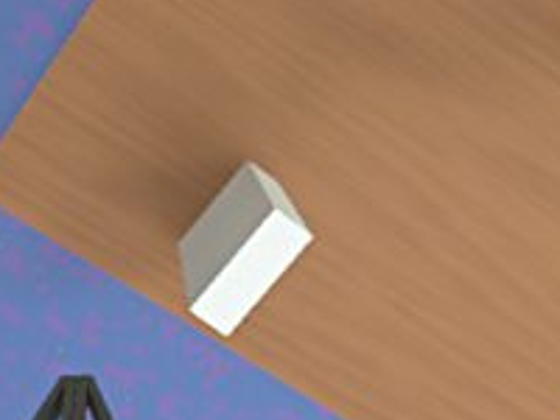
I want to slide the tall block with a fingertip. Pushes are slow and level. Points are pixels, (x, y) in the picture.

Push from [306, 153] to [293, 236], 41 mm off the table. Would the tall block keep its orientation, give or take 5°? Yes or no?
No
